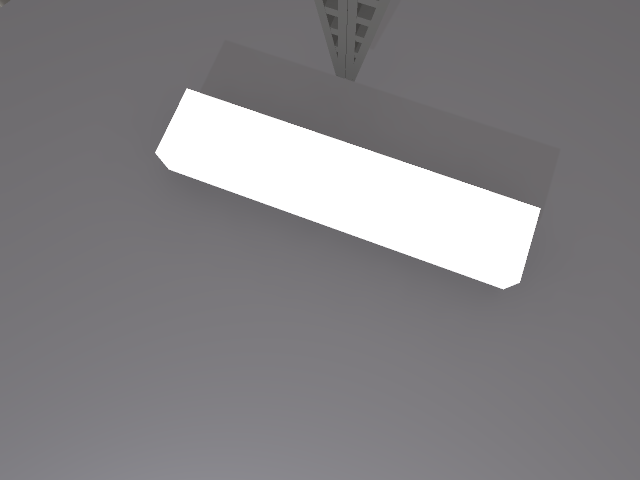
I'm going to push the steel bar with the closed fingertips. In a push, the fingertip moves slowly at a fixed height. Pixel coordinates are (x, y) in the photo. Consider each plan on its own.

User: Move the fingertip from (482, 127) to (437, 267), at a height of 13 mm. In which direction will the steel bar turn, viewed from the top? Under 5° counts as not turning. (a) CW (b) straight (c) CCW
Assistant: a

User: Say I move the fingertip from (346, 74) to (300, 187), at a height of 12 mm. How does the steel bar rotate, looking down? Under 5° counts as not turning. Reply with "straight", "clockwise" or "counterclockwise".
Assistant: counterclockwise

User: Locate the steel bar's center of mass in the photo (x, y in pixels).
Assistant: (343, 187)
